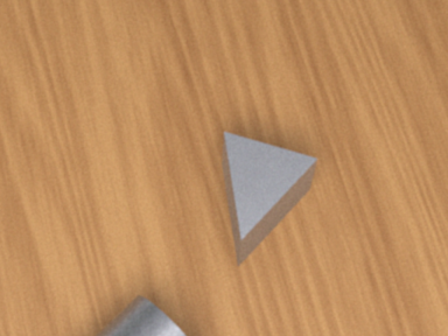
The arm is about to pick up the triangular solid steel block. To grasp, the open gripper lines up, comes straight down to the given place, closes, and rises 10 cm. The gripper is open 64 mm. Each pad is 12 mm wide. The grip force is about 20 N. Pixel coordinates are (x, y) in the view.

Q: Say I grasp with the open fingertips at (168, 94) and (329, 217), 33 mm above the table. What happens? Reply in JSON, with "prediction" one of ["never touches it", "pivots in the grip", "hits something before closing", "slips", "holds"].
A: {"prediction": "never touches it"}
